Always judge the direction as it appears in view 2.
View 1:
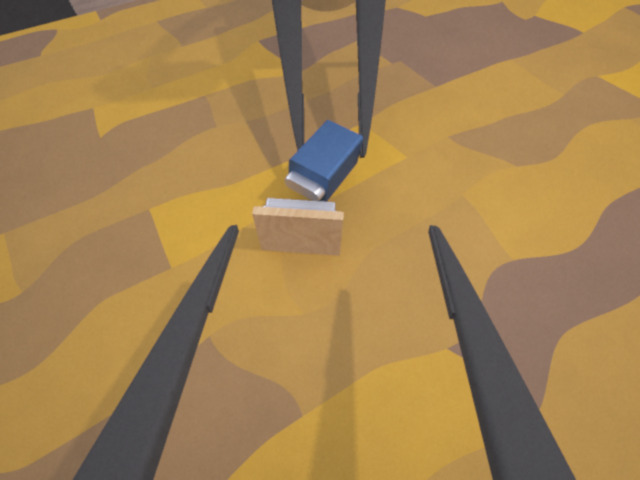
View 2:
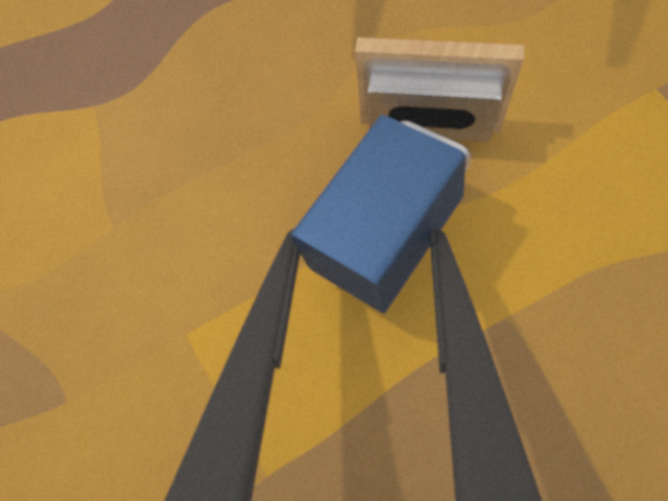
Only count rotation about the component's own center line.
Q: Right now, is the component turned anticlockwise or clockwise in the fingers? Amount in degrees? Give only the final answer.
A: anticlockwise, 6°
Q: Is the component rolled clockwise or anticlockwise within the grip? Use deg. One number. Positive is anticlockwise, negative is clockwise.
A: 6
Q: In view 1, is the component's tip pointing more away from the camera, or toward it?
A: toward
